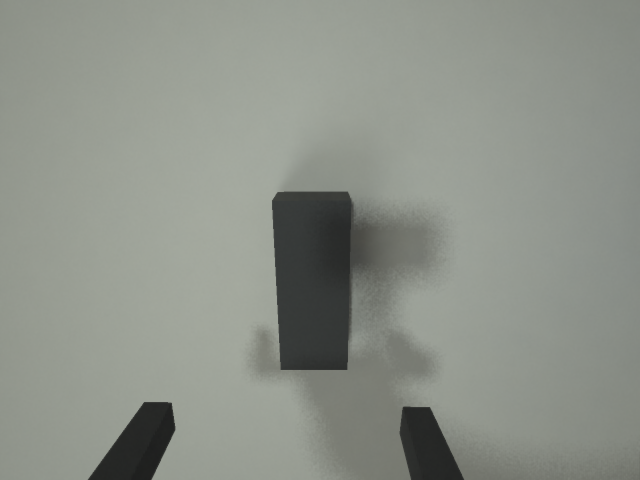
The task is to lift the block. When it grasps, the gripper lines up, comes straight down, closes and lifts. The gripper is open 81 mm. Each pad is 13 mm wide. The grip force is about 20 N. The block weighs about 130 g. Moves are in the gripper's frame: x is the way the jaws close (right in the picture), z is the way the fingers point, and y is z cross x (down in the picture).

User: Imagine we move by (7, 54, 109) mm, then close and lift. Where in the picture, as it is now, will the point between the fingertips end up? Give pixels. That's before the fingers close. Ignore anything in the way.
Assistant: (313, 352)

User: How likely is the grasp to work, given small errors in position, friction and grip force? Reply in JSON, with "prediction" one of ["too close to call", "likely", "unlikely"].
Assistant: {"prediction": "likely"}
